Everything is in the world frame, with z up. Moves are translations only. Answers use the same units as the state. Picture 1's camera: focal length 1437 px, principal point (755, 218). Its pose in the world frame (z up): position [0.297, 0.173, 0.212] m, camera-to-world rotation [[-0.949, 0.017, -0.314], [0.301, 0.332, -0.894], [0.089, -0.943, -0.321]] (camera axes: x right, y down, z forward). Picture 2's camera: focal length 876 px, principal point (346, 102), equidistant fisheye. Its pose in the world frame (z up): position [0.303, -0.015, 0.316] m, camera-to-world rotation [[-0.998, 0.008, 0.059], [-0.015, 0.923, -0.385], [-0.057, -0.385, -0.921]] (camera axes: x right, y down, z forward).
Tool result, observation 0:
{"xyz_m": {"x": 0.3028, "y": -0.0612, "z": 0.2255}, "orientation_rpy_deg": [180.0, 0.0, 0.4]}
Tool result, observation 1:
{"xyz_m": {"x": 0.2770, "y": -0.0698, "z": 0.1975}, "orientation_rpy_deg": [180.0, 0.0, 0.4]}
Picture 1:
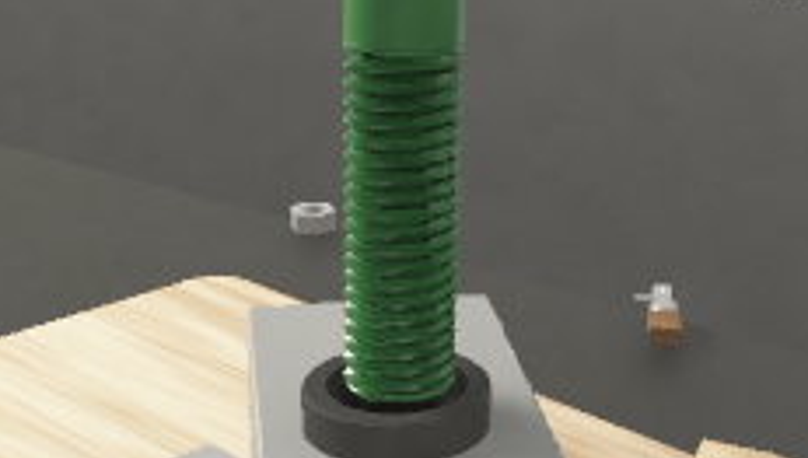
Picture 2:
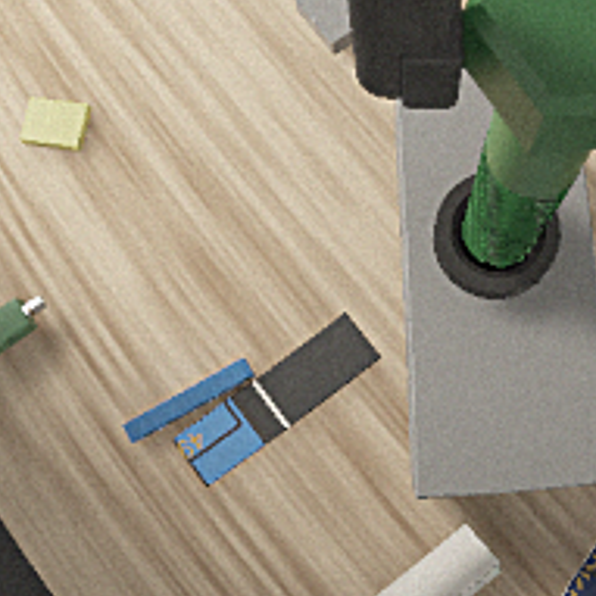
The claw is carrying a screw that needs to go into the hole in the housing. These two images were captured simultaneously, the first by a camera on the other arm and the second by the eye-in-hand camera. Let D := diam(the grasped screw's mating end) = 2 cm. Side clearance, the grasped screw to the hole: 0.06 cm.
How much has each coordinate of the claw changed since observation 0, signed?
{"x": -0.0258, "y": -0.0086, "z": -0.0280}

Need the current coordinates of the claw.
{"x": 0.2770, "y": -0.0698, "z": 0.1975}

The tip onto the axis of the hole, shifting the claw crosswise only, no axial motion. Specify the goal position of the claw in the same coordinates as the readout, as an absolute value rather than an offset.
{"x": 0.2774, "y": -0.0698, "z": 0.1975}
